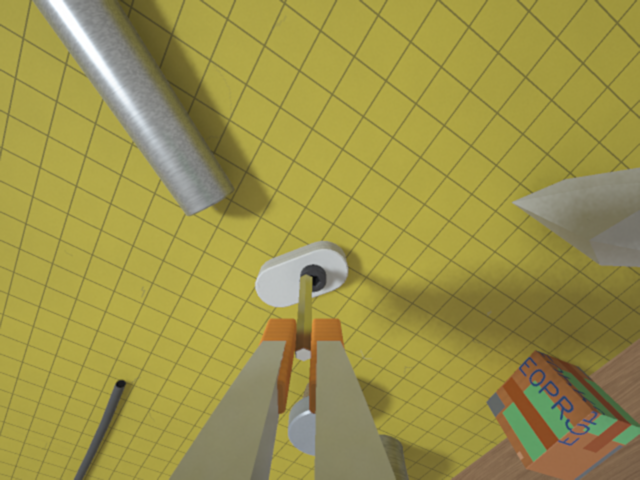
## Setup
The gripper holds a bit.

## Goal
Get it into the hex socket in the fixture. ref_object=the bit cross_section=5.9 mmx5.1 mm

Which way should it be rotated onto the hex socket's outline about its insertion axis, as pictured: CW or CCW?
CCW

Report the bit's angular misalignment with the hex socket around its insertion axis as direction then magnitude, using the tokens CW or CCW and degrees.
CW 22

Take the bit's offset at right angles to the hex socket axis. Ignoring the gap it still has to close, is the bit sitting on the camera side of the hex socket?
Yes

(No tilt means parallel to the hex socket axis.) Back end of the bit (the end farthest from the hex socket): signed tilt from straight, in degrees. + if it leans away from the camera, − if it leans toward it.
2°

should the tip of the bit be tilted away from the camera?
yes

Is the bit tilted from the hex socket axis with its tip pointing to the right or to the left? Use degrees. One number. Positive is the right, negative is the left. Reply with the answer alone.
-1
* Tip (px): (306, 279)
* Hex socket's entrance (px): (313, 281)
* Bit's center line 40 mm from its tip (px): (303, 350)
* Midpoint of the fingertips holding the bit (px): (304, 329)
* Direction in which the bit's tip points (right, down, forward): [-0.03, -0.42, 0.91]
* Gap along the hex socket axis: 9.4 mm
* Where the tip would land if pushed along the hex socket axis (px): (306, 269)
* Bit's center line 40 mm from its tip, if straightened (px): (301, 347)
